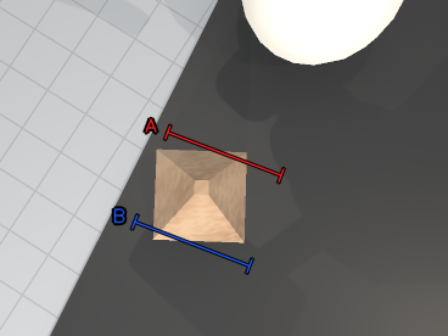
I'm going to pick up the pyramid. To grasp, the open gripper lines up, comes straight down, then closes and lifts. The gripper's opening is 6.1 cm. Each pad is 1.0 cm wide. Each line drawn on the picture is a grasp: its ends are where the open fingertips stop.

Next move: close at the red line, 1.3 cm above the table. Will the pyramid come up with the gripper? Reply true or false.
false
